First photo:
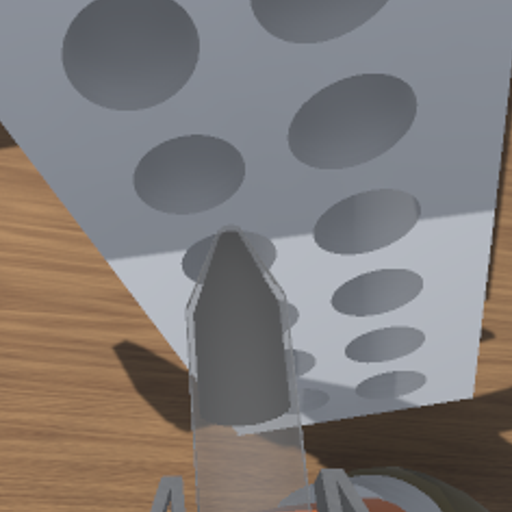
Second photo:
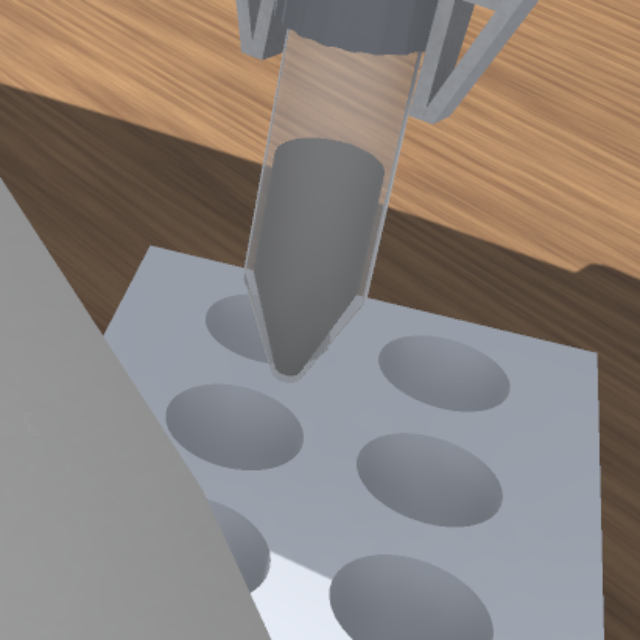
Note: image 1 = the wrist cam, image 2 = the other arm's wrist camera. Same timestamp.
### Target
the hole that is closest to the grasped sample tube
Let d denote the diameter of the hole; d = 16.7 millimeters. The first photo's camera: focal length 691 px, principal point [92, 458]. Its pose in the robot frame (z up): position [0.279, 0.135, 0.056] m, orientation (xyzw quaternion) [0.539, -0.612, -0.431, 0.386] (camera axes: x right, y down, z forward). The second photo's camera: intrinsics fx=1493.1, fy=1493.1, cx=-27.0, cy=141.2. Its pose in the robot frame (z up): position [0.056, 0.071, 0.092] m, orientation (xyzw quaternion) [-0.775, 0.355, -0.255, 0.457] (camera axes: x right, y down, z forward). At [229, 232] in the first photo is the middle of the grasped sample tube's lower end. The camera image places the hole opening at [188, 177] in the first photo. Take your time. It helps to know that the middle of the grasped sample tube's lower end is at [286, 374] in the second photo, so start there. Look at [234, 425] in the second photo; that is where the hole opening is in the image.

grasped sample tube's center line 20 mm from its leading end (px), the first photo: [239, 356]
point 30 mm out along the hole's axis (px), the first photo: [200, 356]
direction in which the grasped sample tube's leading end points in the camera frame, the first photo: [-0.01, -0.94, 0.33]
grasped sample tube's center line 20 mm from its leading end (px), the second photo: [316, 225]
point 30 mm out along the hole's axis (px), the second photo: [274, 210]
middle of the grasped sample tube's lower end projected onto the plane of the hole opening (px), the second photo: [272, 444]
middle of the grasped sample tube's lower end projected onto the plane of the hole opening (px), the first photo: [224, 174]

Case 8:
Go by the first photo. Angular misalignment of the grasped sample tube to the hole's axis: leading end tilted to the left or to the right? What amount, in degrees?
0.0°

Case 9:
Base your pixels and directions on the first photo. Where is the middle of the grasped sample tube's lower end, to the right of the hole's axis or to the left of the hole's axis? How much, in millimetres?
5.2 mm right

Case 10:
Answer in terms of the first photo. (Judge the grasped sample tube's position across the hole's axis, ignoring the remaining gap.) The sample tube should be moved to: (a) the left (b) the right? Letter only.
a

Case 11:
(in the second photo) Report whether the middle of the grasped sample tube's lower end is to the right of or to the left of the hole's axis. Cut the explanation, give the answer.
right

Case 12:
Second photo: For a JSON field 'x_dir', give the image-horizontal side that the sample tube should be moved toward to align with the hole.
left

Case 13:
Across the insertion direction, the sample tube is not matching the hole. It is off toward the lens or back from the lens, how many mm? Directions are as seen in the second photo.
Toward the lens, 2.1 mm.

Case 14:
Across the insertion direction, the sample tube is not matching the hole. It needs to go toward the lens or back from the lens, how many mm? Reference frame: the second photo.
Back from the lens, 2.1 mm.
